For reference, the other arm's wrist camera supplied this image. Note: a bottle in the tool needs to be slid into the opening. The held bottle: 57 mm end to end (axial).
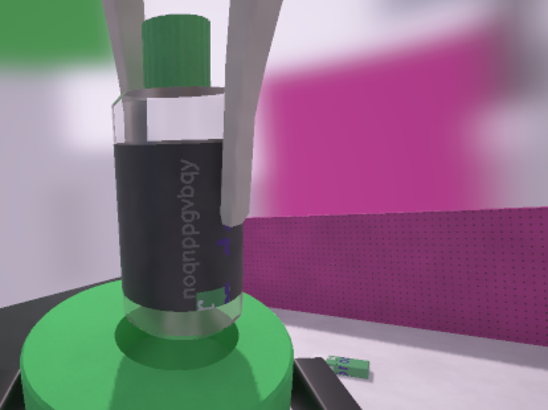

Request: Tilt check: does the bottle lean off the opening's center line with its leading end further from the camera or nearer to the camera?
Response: nearer

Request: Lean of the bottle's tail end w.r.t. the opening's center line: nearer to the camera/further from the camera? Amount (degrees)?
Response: further, 3°

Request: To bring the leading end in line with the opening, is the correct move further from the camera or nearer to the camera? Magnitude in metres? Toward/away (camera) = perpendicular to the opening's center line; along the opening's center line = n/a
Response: further, 0.002 m

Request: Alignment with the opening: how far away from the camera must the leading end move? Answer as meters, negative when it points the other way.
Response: +0.002

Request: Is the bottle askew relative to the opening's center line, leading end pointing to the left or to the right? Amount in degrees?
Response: right, 1°

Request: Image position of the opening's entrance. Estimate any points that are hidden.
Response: (176, 329)

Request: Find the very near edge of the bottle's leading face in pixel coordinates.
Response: (183, 340)

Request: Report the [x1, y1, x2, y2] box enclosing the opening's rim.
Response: [114, 300, 238, 370]

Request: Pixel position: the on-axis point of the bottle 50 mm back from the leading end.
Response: (176, 65)

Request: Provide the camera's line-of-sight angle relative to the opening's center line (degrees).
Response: 58°

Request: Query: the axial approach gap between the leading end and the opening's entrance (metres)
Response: 0.005 m

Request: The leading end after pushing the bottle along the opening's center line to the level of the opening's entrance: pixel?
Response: (182, 334)
